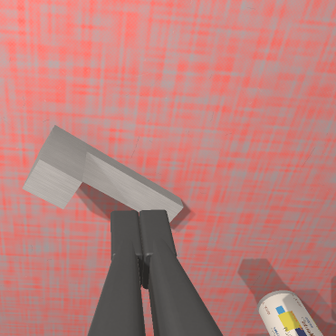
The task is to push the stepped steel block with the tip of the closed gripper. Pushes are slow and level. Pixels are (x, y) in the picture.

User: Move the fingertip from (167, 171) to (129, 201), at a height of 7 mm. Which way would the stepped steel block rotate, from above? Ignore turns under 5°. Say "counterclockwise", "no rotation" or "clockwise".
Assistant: clockwise
